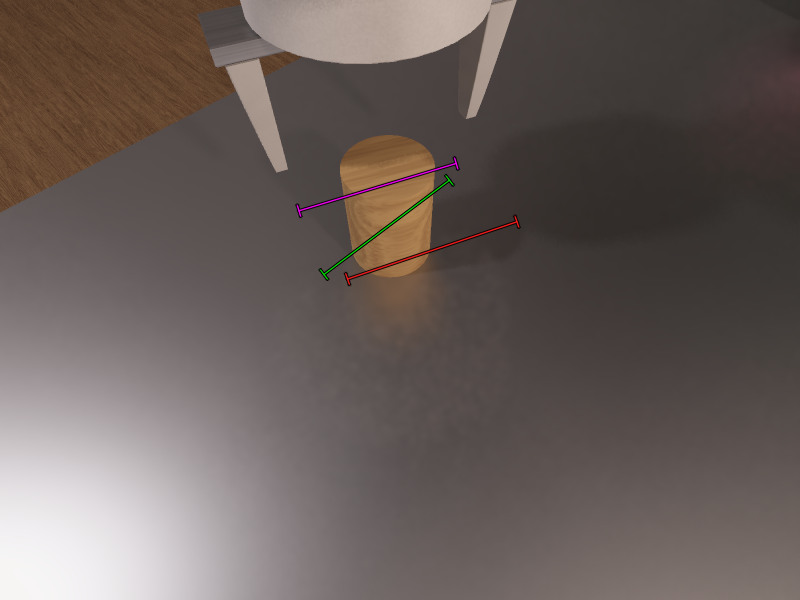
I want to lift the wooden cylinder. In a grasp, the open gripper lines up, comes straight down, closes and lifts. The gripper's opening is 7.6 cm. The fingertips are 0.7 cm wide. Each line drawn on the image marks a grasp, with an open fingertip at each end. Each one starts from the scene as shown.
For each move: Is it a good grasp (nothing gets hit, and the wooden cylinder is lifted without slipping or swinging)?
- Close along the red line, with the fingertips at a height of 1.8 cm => No.
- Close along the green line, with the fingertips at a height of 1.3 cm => Yes.
